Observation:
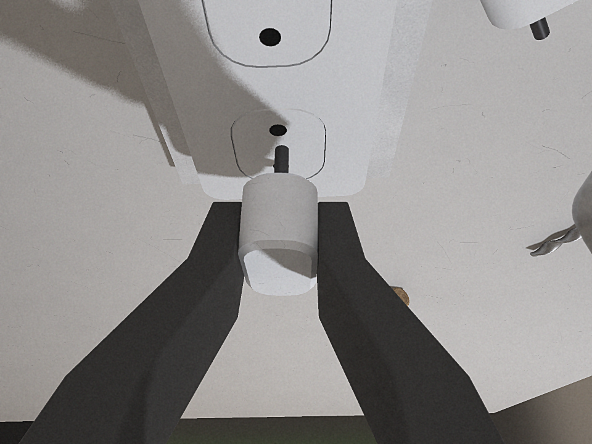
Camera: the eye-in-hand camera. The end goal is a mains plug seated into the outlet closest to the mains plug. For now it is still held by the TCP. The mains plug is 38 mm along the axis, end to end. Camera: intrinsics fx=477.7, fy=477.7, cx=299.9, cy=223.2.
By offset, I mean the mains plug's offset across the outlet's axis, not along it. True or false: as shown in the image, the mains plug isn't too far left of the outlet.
True
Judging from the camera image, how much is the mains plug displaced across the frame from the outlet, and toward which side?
1.1 mm toward the right
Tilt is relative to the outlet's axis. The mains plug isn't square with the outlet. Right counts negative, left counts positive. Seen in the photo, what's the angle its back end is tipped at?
2°
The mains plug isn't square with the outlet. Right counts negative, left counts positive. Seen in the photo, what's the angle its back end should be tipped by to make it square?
-2°
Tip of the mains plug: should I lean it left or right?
Left.
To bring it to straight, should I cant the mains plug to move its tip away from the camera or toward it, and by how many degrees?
Tip away from the camera, 3°
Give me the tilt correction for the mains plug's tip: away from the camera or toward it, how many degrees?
Away from the camera, 3°
